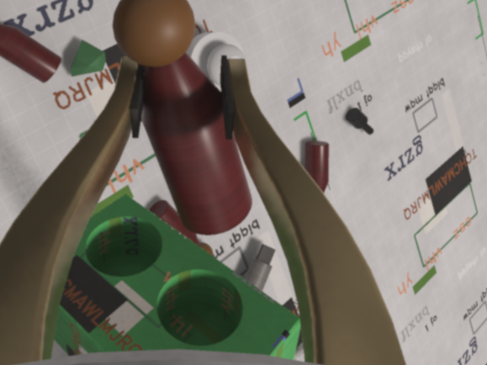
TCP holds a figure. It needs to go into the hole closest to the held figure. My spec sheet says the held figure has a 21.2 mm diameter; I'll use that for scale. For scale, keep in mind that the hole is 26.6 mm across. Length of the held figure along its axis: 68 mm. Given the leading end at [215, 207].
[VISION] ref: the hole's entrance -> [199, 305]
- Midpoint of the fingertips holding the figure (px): [183, 66]
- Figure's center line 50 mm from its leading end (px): [164, 56]
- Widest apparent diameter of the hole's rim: 86 px
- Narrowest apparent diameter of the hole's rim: 76 px
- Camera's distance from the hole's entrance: 17.6 cm
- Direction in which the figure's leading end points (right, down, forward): [0.27, 0.84, 0.48]
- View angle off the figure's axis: 47°
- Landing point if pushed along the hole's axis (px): [210, 289]

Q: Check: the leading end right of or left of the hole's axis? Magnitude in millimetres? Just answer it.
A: Right, 3 mm

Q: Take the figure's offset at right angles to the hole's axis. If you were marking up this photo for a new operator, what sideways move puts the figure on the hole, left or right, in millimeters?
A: Left, 3 mm

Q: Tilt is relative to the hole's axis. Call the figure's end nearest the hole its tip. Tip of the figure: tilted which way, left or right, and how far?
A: 17° to the right

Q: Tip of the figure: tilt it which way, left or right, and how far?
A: 17° to the left

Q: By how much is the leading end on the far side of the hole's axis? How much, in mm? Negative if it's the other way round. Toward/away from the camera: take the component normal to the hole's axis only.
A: 6

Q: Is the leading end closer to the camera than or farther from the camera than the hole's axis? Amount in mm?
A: Farther, 6 mm
